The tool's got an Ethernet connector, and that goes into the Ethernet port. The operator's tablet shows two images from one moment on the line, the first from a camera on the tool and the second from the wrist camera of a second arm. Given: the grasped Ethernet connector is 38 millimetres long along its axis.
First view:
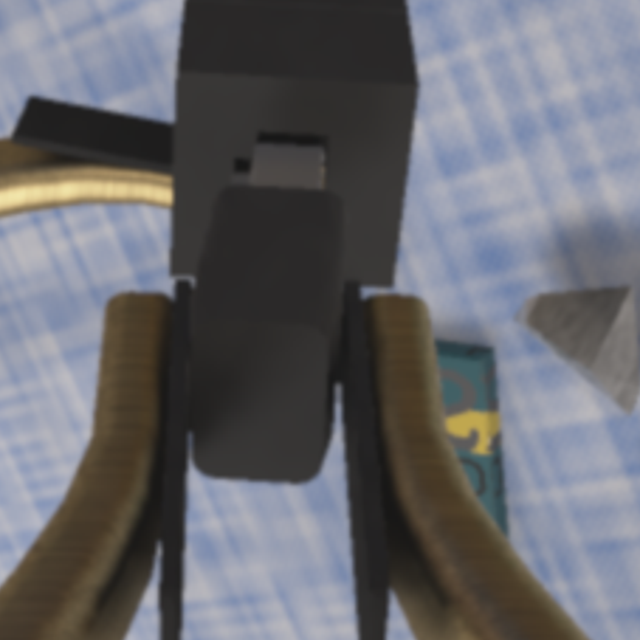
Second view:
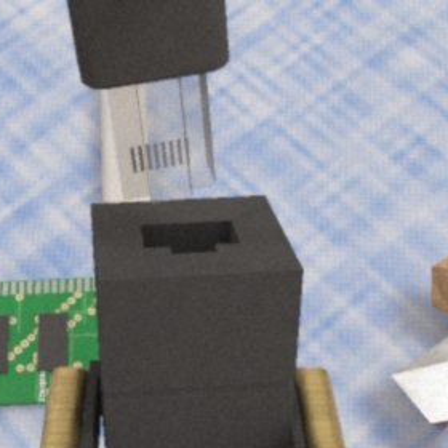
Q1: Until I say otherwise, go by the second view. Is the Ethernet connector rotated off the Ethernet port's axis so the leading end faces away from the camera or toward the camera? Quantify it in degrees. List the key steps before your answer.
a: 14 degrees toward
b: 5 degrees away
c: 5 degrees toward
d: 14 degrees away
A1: If it were straight, the Ethernet connector would be seen about 69° from end-on
It's seen about 64° from end-on
Its rear end leans 69 - 64 = 5° toward the camera, so its leading end points away from the camera
So: b
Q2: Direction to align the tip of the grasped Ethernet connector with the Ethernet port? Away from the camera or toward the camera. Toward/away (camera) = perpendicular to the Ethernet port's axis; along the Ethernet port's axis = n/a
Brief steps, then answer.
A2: The second view: leading end at (166, 182), Ethernet port at (189, 234)
The first view: leading end at (288, 198), Ethernet port at (289, 184)
Let g be the gap along the axis, d the offset away from the second view's camera, and s the offset to the right in the second view
s ≈ -2.9 mm
In the second view it looks 6.4 mm out along the axis: 0.91 g + 0.4 d + 0.01 s = 6.4
In the first view it looks -0.1 mm across the axis (right is positive): 0.98 d - 0.19 s = -0.1
Solving: g = 7.4 mm, d = -0.7 mm
So: Away
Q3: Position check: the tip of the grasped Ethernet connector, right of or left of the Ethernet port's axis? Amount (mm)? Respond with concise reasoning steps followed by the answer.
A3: Leading end at (166, 182), Ethernet port at (189, 234)
Gap along the axis ≈ 7.3 mm
Pushed straight in, it lands at (166, 236)
Its miss has a component of 22.2 px left
Scale that way ≈ 7.66 px/mm
Offset = 22.2 / 7.66 = 2.9 mm
So: 2.9 mm left
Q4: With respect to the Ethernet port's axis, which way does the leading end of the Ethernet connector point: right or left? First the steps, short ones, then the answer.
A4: Leading end at (166, 182)
20 mm back along its center line: (146, 20)
If it were straight, that would be at (164, 15)
The difference has a component of 17.6 px left
At about 8.78 px/mm, that's 17.6 / 8.78 = 2.0 mm
Its rear end leans asin(2.0 / 20) = 6° that way, so its leading end points right
So: Right
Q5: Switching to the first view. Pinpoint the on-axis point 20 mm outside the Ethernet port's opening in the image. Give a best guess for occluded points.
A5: (290, 296)
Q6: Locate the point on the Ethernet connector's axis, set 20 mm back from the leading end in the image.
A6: (274, 294)
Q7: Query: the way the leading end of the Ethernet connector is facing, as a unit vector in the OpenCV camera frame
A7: [0.08, -0.47, 0.88]
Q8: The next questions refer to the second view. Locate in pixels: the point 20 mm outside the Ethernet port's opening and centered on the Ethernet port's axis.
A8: (189, 78)
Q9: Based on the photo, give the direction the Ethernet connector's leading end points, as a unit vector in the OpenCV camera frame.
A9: [0.11, 0.79, 0.61]
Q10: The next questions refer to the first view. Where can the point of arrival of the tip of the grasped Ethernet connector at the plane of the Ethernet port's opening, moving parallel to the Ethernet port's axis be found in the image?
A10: (288, 160)
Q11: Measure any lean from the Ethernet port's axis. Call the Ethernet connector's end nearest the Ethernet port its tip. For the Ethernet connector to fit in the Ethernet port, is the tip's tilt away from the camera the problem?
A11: Yes
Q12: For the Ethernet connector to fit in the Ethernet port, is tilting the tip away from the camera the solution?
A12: No
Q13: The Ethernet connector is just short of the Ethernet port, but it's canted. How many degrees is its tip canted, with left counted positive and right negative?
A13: -4°
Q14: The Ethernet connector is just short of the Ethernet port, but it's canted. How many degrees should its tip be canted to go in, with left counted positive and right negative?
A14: +4°
